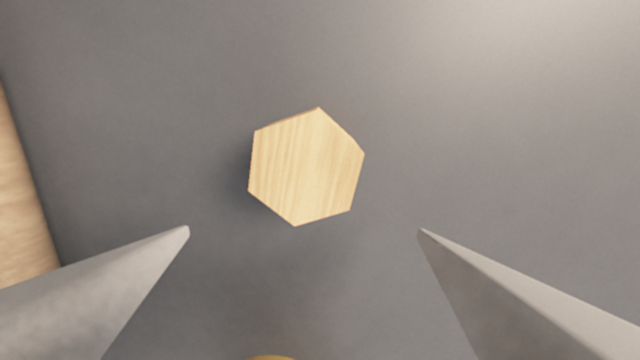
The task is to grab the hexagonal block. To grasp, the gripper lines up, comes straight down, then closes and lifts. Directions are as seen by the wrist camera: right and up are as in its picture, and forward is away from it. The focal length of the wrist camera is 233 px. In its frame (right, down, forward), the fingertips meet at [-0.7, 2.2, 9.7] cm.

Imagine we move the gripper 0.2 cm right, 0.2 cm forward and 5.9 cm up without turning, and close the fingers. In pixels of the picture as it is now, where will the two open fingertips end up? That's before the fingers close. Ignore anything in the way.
[196, 90] and [418, 92]

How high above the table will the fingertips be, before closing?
1.1 cm

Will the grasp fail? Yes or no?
Yes

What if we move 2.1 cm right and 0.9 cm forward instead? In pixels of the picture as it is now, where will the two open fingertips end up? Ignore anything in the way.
[245, 226] and [454, 228]
